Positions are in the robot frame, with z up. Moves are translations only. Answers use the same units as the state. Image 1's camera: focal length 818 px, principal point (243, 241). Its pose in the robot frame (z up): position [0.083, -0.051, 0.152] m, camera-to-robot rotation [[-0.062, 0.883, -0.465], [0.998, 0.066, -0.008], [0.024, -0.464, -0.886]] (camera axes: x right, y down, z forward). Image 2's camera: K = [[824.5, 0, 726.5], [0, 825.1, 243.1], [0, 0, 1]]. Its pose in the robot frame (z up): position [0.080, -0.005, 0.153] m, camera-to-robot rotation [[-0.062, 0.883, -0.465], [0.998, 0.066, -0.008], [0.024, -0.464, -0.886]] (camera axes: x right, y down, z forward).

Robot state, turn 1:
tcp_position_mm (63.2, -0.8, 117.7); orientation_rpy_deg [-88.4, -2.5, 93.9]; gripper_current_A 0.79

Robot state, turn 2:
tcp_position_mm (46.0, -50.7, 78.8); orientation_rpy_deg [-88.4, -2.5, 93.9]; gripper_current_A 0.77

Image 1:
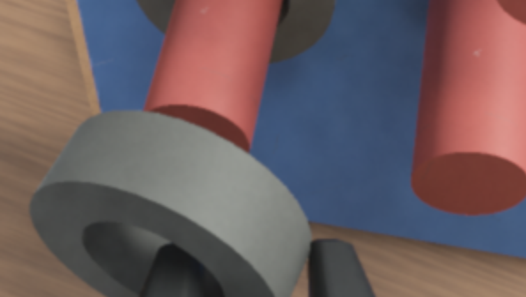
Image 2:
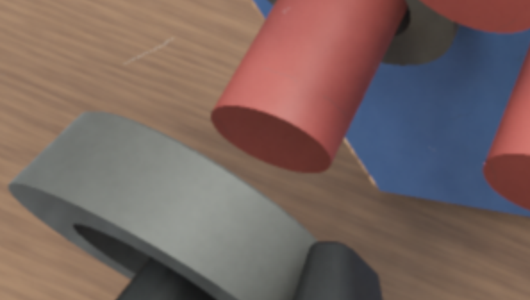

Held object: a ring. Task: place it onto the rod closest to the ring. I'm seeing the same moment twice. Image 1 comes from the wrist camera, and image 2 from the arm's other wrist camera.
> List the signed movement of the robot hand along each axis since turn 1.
(-17.2, -49.9, -38.9)
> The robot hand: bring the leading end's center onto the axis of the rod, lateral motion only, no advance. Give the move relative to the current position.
(-0.3, -2.2, -6.1)
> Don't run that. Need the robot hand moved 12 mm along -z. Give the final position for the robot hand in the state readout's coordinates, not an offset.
(46.0, -50.7, 66.8)
